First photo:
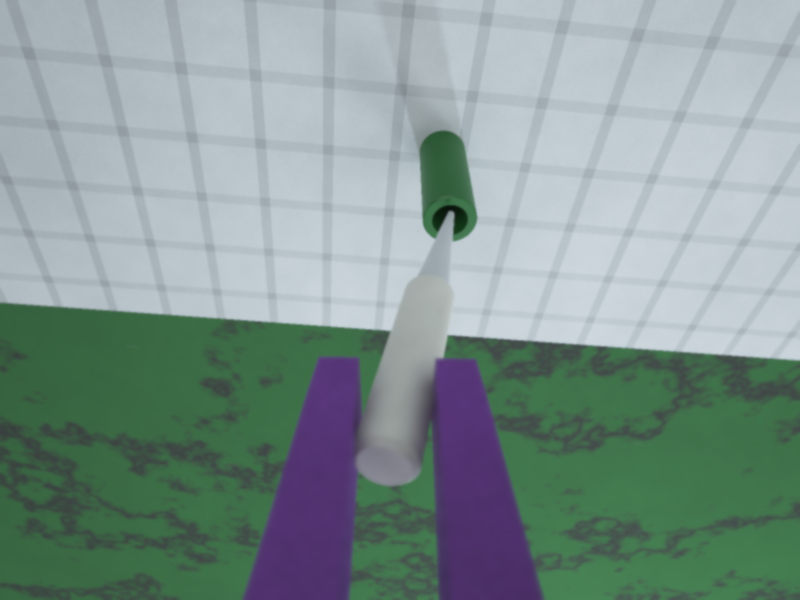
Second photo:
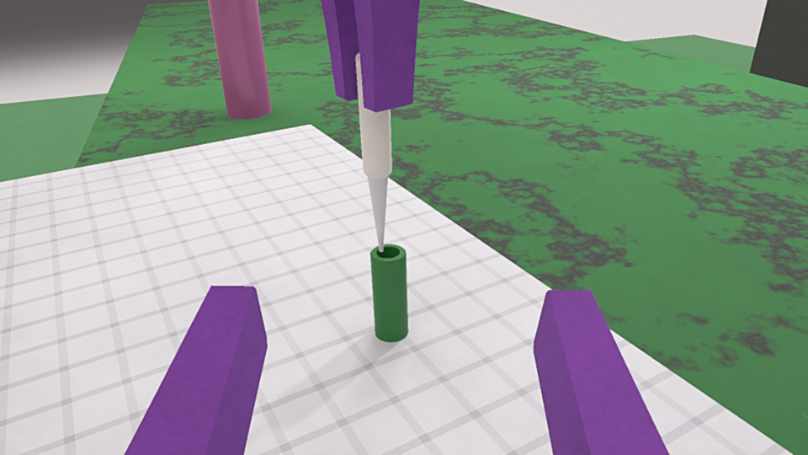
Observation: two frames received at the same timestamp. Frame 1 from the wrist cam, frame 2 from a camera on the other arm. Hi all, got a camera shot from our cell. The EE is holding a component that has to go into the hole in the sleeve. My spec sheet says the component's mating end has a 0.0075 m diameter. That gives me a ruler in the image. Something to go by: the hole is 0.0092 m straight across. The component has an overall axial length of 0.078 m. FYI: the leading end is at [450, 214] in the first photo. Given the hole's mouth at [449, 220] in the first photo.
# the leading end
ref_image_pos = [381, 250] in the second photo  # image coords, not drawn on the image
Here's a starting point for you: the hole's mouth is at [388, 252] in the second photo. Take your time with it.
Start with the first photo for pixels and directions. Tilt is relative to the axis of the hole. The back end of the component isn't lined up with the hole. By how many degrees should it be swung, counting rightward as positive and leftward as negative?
+9.4°
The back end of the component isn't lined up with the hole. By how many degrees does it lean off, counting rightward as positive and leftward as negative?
-9.4°
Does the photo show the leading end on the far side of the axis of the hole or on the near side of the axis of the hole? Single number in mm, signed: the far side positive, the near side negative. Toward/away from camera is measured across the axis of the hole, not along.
-3.0
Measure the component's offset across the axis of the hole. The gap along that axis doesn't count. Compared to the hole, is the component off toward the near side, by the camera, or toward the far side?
Toward the near side, 3.0 mm.
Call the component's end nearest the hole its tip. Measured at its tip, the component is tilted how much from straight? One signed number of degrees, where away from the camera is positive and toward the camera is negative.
+8.0°
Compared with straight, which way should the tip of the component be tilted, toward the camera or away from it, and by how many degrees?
Toward the camera, 8.0°
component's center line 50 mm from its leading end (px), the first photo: [418, 337]
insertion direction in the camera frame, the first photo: [0.01, -0.66, 0.75]
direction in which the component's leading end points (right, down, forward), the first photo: [0.19, -0.56, 0.81]
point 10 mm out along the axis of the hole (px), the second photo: [387, 229]
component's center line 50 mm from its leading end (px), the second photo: [375, 137]
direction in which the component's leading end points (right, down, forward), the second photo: [0.01, 0.77, 0.64]
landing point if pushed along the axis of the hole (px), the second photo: [381, 254]
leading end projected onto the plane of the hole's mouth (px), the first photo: [450, 210]
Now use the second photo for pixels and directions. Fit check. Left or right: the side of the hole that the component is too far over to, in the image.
Left
